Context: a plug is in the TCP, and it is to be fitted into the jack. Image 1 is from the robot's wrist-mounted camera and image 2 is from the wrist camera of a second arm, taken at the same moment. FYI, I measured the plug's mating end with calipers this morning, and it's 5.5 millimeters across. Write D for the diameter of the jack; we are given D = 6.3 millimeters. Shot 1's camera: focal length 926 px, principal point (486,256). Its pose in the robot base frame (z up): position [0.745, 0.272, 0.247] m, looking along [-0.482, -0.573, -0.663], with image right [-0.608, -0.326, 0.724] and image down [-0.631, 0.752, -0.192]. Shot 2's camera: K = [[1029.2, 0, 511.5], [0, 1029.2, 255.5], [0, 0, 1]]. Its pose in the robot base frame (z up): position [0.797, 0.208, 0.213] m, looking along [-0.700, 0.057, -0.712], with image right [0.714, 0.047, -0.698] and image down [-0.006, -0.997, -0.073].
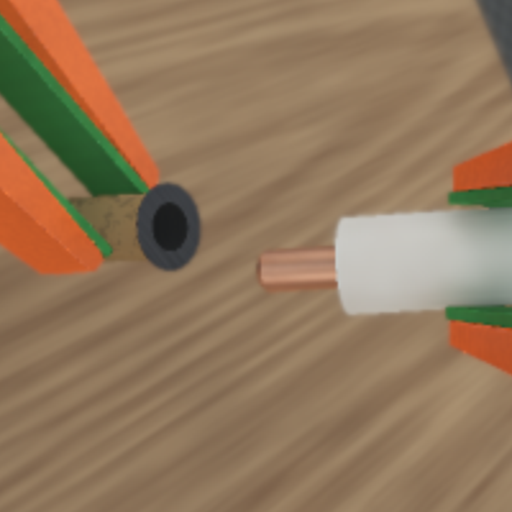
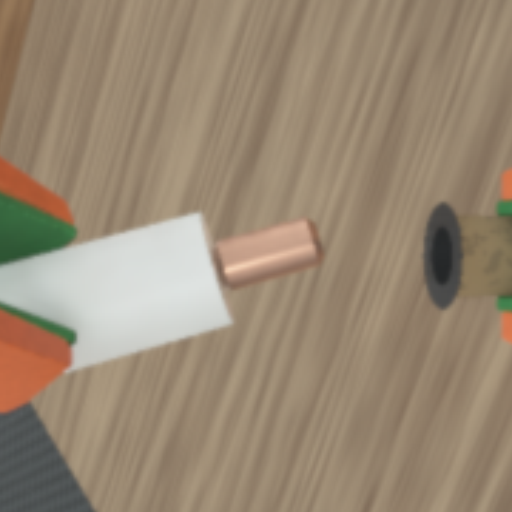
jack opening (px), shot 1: (170,226)
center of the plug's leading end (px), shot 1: (261,271)
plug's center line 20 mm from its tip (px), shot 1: (418,261)
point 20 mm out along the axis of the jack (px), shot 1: (299,222)
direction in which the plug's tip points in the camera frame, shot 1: [-1.00, 0.06, 0.07]
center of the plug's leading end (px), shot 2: (319,239)
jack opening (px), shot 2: (442,256)
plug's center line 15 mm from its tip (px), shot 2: (179,278)
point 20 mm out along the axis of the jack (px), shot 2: (251,256)
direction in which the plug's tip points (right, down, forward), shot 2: [0.94, -0.28, 0.20]
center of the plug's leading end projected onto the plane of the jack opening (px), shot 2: (420,240)
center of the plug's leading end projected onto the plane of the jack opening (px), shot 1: (190,272)
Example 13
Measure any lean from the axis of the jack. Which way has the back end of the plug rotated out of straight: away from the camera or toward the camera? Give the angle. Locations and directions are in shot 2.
Away from the camera, 13°
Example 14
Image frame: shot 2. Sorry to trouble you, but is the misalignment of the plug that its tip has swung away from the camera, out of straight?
No
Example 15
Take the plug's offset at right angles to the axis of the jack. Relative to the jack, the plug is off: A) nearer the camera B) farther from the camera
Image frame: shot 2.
B
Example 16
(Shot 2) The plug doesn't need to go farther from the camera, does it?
No, it doesn't.
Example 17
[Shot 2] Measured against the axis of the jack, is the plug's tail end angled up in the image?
no
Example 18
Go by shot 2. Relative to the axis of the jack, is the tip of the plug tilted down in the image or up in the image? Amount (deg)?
16° up
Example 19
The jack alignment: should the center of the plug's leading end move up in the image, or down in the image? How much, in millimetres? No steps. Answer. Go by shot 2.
1.7 mm down
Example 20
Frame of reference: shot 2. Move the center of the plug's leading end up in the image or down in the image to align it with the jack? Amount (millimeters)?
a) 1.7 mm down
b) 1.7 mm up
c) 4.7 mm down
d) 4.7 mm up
a
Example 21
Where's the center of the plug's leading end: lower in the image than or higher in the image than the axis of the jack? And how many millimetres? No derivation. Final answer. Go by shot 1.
5.9 mm lower
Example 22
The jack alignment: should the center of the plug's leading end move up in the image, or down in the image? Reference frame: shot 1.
up
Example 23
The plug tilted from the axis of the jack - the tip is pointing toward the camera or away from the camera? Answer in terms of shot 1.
toward
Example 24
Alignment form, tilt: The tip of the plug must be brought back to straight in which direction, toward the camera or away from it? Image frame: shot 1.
The tip must be brought back 21° away from the camera.
